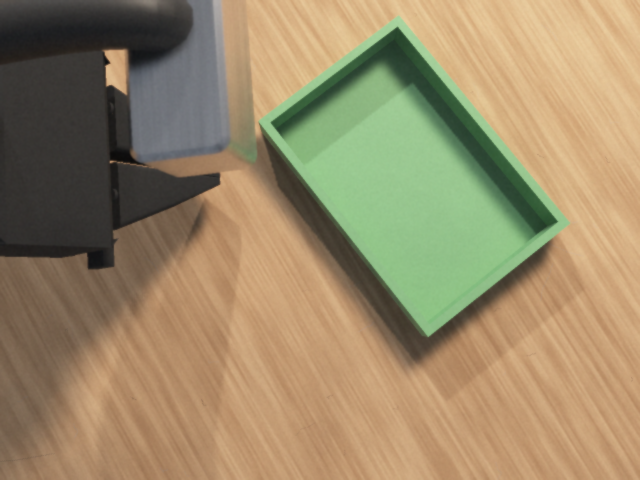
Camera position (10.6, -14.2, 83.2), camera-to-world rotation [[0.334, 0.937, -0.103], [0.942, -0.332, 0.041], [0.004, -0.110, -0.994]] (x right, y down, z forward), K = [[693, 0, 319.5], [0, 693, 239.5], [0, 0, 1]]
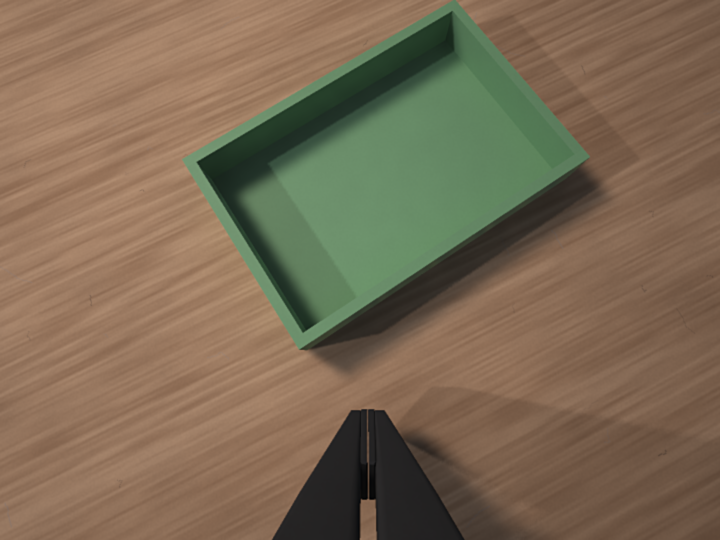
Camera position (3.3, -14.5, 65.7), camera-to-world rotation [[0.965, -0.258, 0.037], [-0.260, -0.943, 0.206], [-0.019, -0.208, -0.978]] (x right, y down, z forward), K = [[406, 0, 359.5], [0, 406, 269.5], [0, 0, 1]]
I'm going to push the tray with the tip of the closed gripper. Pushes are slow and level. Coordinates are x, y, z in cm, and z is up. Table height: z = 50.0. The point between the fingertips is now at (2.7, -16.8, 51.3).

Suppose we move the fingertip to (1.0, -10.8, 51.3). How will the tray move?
It slides, and turns clockwise by about 20° (seen from above).
